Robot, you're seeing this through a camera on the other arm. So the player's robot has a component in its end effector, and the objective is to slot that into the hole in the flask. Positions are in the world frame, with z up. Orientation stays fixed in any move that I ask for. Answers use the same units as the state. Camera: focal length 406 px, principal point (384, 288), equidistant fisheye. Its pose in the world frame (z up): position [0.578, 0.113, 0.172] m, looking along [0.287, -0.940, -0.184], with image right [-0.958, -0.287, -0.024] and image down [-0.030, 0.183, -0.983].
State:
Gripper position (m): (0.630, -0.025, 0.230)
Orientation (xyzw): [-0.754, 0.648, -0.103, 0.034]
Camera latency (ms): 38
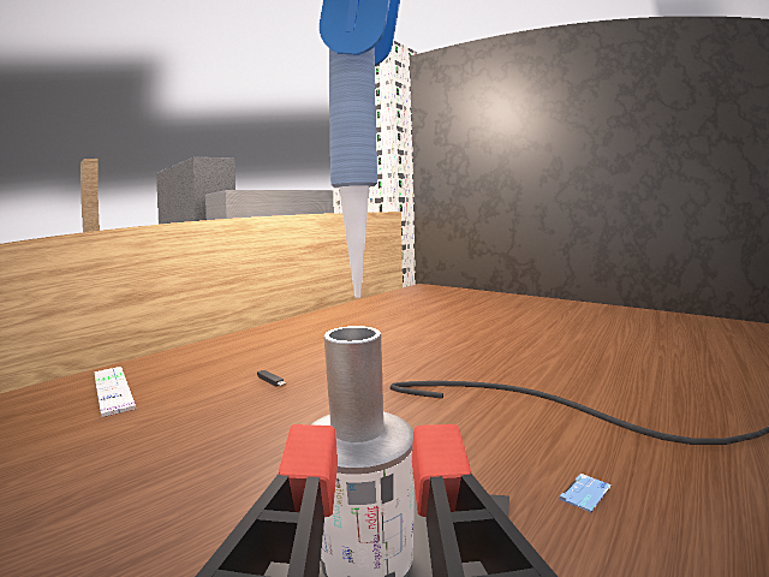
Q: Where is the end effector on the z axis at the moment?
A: 0.230 m
